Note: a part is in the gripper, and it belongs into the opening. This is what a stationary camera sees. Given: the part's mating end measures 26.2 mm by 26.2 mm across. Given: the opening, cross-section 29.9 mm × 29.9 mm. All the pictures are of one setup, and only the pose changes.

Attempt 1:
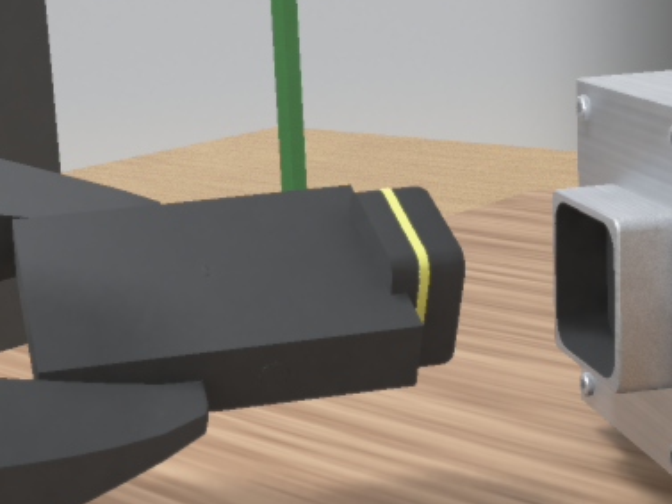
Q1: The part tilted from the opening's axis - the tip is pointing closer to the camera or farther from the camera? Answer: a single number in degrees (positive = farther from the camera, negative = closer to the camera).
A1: 3
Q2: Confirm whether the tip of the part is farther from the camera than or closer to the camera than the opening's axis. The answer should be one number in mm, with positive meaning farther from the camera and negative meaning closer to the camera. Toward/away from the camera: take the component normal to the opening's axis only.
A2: -2
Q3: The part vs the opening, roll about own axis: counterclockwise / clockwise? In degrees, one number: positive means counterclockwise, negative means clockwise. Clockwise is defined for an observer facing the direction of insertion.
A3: -23
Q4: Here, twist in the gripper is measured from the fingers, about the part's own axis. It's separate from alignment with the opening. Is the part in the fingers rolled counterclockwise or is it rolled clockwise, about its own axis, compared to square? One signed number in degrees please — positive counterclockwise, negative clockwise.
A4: 0
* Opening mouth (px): (583, 287)
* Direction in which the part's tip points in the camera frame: [0.98, -0.10, 0.18]

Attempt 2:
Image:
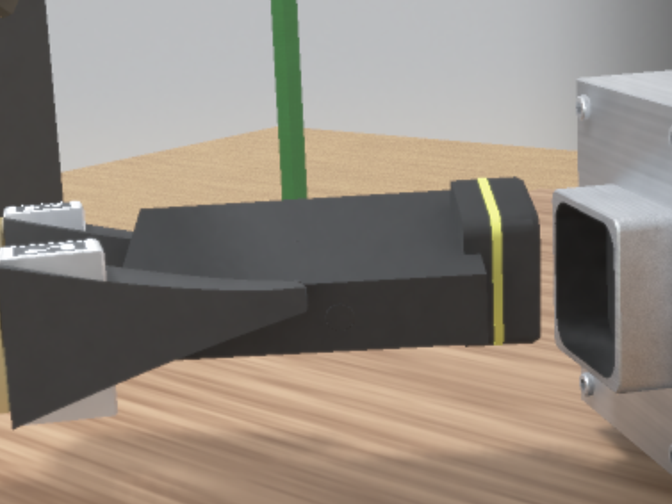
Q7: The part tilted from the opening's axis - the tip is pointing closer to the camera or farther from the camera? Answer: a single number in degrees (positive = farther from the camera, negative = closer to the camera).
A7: -11
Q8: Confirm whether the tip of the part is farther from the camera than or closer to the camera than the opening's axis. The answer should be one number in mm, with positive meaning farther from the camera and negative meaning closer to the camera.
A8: 0
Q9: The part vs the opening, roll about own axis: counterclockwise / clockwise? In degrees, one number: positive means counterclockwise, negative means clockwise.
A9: -8
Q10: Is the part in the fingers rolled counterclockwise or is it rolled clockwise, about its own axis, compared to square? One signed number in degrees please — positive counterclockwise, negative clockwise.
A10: -14
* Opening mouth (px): (583, 287)
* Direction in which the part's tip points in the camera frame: [1.00, -0.06, -0.08]

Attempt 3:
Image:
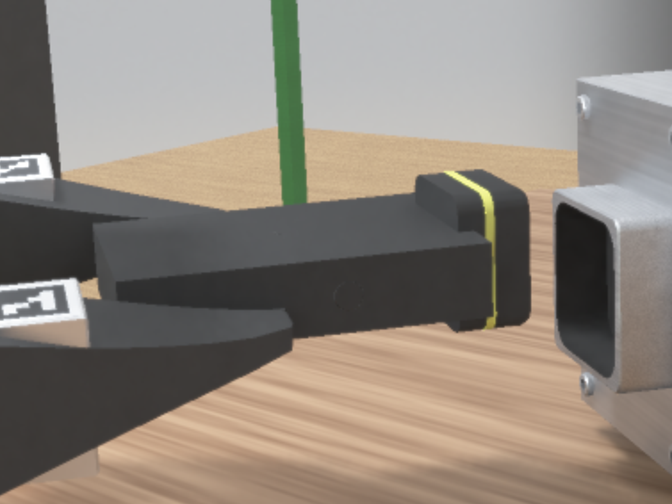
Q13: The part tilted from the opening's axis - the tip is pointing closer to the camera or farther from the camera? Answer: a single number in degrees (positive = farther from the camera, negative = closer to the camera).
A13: 2
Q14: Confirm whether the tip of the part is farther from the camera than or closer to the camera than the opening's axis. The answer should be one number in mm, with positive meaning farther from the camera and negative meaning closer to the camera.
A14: 1
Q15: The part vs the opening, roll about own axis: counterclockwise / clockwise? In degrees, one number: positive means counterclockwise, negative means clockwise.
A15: -1
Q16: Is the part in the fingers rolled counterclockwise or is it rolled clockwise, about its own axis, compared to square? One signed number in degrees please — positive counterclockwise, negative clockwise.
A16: 6
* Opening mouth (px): (583, 287)
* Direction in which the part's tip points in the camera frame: [0.98, -0.10, 0.15]
